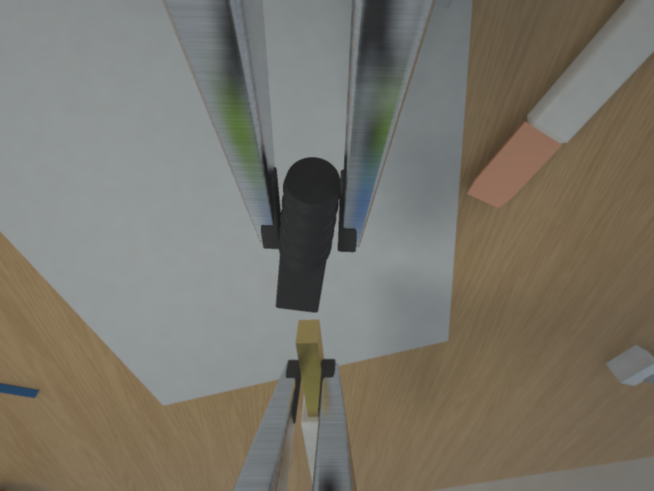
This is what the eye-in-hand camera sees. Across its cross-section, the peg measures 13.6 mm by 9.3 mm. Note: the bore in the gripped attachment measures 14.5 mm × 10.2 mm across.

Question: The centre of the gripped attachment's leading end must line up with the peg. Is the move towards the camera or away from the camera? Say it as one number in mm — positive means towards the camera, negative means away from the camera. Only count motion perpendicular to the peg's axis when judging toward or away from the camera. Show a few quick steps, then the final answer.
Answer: Leading end at (299, 292), peg at (307, 331)
Gap along the axis ≈ 29.9 mm
Pushed straight on, it lands at (307, 347)
Its miss has a component of 16.5 px towards the camera
Scale that way ≈ 1.77 px/mm
Offset = 16.5 / 1.77 = 9.3 mm
So: -9.3
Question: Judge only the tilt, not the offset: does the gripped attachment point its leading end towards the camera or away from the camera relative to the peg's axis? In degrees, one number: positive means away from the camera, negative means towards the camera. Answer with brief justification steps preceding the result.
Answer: Leading end at (299, 292)
30 mm back along its center line: (307, 224)
If it were straight, that would be at (288, 223)
The difference has a component of 2.2 px towards the camera
At about 1.56 px/mm, that's 2.2 / 1.56 = 1.4 mm
Its back end leans asin(1.4 / 30) = 3° that way, so its leading end points away from the camera
So: 3
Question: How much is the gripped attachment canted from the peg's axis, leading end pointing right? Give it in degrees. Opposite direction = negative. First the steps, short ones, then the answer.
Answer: Leading end at (299, 292)
30 mm back along its center line: (307, 224)
If it were straight, that would be at (288, 223)
The difference has a component of 18.4 px right
At about 3.05 px/mm, that's 18.4 / 3.05 = 6.0 mm
Its back end leans asin(6.0 / 30) = 12° that way, so its leading end points left
So: -12
